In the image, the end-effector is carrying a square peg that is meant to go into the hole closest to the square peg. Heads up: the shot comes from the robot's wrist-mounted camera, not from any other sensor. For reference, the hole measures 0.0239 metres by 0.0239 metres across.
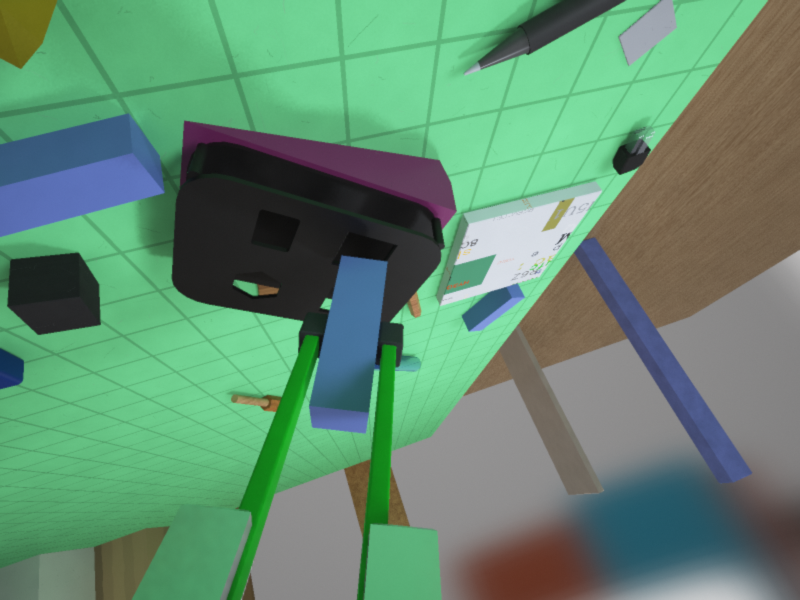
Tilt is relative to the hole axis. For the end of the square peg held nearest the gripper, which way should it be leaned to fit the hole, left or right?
right
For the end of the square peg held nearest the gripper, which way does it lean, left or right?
left
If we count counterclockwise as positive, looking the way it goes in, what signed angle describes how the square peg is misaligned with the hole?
19°
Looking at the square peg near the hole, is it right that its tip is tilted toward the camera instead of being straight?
No
